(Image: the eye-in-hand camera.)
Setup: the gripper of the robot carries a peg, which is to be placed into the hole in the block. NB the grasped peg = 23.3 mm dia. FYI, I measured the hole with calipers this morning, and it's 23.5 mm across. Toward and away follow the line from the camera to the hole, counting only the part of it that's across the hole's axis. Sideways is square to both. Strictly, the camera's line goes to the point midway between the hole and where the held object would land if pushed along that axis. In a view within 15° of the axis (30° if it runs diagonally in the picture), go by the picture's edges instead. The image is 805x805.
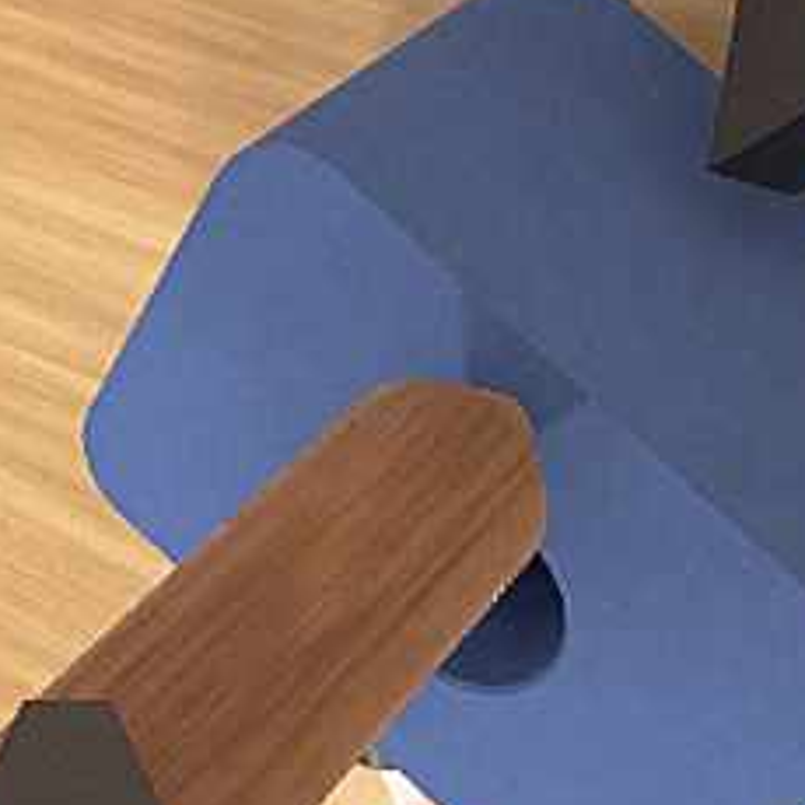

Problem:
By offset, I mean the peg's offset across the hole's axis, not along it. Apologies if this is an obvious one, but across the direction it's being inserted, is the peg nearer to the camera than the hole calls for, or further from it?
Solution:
nearer
